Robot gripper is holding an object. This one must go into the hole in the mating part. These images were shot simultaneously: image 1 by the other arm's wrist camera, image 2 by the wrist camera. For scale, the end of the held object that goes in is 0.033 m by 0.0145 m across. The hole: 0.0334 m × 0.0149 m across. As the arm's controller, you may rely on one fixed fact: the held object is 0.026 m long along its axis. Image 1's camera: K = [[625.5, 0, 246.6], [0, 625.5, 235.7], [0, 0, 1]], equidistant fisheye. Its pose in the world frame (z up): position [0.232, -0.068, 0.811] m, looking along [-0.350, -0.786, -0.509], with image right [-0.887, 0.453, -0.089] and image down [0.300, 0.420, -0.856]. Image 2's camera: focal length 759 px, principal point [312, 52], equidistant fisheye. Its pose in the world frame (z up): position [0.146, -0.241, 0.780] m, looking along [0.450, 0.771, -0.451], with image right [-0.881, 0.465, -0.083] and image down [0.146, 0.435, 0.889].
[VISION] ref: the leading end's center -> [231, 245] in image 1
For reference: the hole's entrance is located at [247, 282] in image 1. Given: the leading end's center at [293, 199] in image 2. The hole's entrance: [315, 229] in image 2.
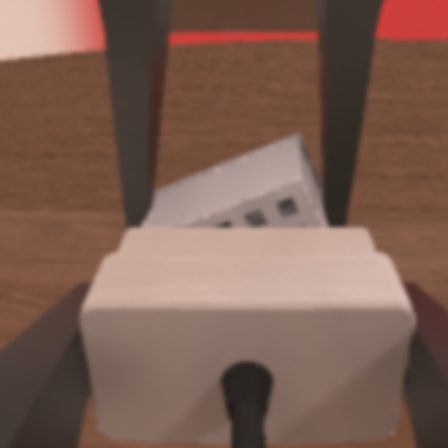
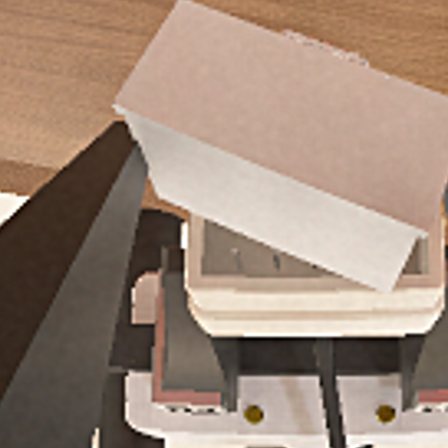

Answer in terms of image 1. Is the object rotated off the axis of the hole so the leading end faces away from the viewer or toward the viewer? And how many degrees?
0 degrees
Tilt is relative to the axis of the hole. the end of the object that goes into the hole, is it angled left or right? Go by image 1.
left
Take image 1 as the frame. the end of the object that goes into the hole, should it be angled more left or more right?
right
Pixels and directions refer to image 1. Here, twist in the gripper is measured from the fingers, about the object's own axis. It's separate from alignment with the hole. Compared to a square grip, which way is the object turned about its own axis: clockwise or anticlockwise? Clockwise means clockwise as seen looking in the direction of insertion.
Clockwise
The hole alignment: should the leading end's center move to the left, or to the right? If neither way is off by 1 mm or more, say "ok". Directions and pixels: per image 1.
Right
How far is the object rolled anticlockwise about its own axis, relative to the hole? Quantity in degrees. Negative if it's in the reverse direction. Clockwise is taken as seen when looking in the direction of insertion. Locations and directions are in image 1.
-23
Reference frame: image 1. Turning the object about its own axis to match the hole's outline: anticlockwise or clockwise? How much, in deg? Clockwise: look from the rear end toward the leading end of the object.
23 degrees anticlockwise
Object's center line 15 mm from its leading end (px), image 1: [236, 212]
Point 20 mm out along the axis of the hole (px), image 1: [247, 230]
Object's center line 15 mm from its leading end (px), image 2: [293, 152]
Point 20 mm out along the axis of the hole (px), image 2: [313, 177]
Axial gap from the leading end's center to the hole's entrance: 0.0130 m
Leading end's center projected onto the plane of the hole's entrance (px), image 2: [296, 231]
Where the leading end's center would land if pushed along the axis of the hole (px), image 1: [229, 280]
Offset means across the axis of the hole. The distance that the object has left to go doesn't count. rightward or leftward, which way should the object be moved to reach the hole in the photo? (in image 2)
rightward
